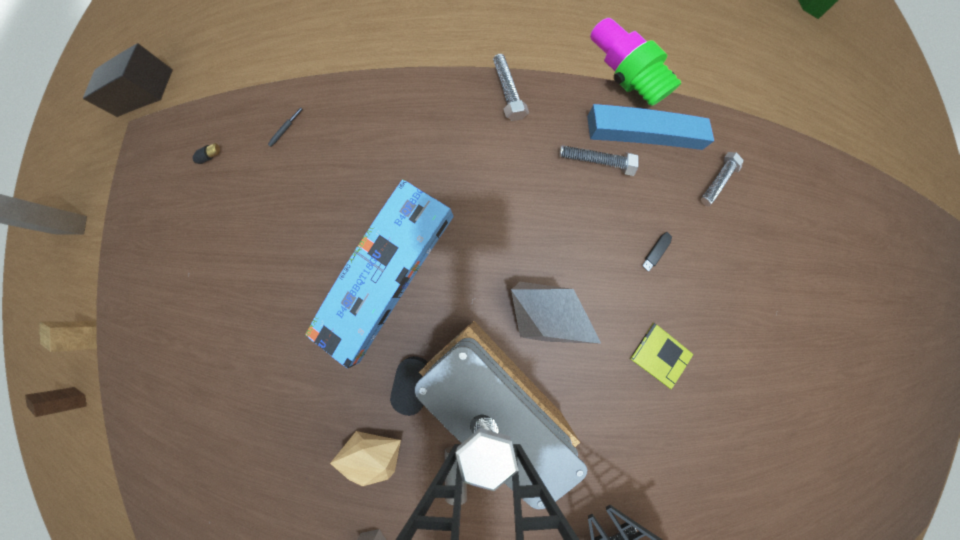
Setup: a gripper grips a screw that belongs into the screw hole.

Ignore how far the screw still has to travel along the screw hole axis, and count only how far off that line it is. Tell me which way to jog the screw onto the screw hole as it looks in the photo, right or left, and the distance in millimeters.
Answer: Left, 2 millimeters

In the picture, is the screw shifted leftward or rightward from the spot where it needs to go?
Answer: It's shifted rightward.

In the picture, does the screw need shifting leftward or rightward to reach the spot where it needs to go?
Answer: It needs shifting leftward.

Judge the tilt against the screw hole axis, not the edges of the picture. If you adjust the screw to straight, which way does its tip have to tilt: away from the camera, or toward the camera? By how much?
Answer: Toward the camera, 11 degrees

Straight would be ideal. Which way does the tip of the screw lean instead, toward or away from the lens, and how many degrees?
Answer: Away from the lens, 11°

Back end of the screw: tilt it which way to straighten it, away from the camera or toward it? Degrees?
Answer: Away from the camera, 11°
